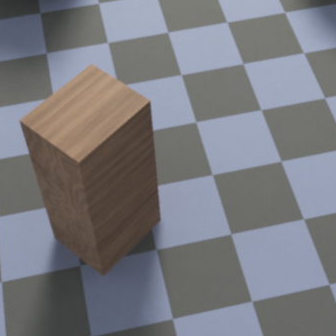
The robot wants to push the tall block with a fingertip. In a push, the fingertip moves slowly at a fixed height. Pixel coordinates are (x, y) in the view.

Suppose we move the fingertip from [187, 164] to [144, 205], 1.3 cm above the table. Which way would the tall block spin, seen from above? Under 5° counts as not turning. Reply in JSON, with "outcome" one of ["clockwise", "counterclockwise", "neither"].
{"outcome": "clockwise"}
